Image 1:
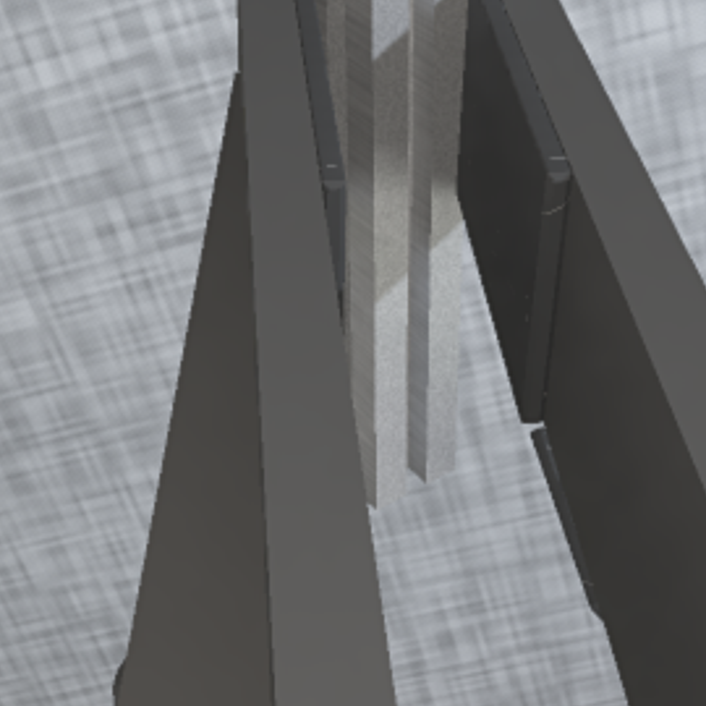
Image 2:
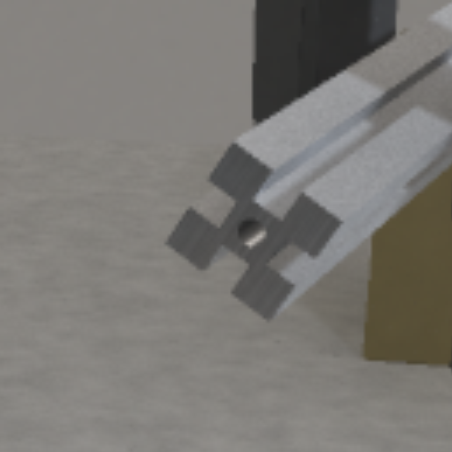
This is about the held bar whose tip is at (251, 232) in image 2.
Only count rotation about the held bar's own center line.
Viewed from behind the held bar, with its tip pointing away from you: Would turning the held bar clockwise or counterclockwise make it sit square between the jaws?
clockwise
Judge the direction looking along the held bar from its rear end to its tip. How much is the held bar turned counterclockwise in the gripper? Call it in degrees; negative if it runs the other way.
31
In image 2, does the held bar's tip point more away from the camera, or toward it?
toward
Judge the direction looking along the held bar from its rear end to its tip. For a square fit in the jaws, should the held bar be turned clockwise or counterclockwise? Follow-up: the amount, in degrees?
clockwise, 31°
